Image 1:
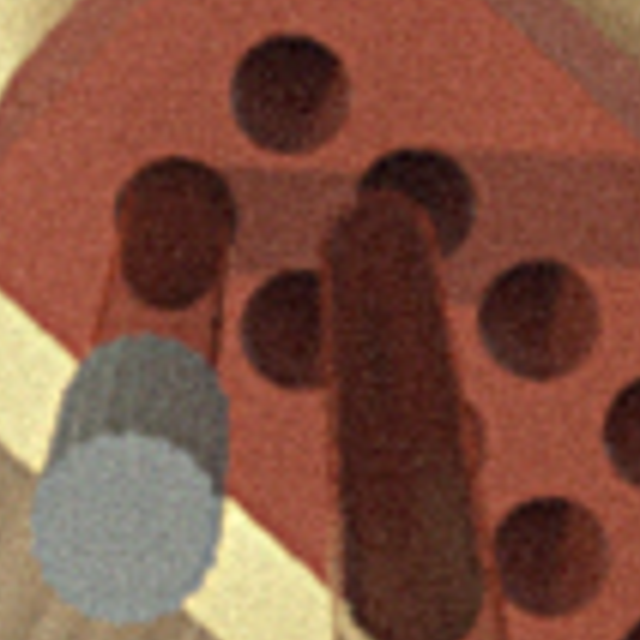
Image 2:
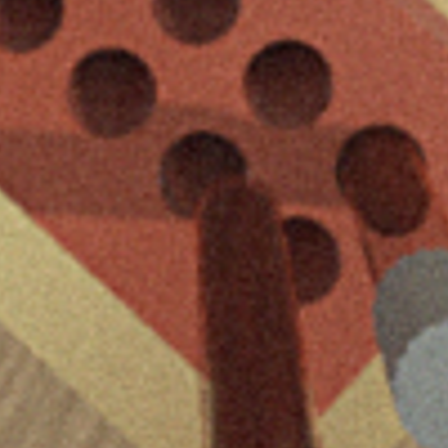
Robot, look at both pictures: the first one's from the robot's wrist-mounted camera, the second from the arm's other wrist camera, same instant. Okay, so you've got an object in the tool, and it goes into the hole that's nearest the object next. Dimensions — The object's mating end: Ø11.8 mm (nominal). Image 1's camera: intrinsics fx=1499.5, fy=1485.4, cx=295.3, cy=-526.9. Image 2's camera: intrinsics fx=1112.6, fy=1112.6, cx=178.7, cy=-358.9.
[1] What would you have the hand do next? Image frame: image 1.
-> Shift the object 4.3 mm right and 1.4 mm away from the camera. Then slide it straight in.
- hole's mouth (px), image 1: [414, 207]
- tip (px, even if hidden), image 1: [377, 241]
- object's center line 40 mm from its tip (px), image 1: [406, 515]
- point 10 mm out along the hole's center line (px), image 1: [422, 255]
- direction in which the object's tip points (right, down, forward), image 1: [0.00, 0.00, 1.00]
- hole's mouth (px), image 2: [203, 176]
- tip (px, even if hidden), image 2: [238, 214]
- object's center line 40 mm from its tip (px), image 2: [259, 418]
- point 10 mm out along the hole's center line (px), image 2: [205, 212]
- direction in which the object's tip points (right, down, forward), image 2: [0.00, 0.00, 1.00]
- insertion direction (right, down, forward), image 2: [0.00, 0.00, 1.00]
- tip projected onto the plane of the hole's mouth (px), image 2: [234, 182]
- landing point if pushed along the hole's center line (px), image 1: [373, 199]
